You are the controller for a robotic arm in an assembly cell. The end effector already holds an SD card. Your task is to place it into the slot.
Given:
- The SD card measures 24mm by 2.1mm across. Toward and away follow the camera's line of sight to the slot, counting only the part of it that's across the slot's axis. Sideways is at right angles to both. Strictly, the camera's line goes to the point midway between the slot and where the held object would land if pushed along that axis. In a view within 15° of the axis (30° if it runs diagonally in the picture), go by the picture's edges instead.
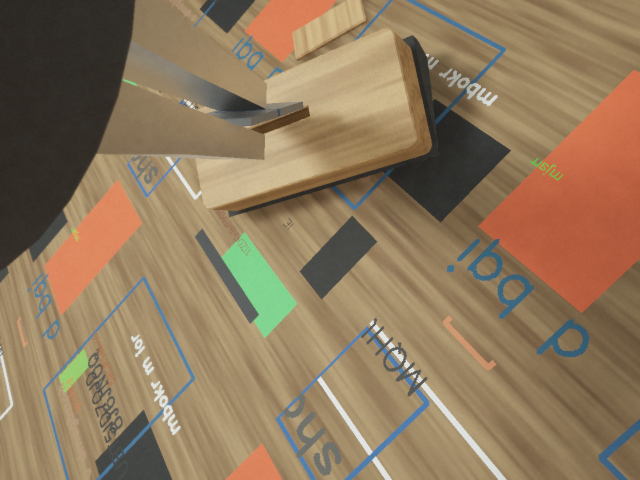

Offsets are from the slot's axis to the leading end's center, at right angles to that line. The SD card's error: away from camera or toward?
Toward the camera.

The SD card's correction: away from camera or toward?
Away from the camera.

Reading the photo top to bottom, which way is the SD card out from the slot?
Toward the top

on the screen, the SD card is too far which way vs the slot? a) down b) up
b

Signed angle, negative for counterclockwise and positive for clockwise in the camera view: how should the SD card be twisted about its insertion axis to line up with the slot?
-16°

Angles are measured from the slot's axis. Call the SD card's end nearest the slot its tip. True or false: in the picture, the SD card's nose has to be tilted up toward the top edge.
False

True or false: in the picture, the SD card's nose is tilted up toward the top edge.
True

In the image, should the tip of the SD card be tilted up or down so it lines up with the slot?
down

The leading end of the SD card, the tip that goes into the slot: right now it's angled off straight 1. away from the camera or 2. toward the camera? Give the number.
1
